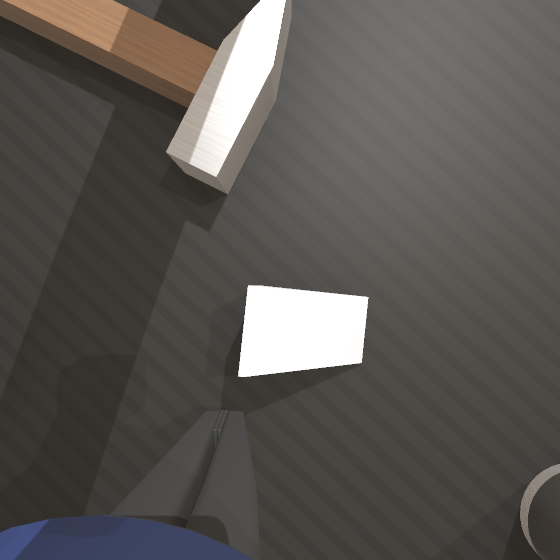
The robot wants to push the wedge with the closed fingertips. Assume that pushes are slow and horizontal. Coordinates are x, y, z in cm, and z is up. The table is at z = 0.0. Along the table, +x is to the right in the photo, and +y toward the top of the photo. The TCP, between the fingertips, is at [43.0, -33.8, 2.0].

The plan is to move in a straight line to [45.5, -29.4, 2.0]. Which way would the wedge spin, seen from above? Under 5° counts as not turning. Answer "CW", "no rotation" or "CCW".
CW

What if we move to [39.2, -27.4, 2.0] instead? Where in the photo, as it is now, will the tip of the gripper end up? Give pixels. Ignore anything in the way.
[144, 281]
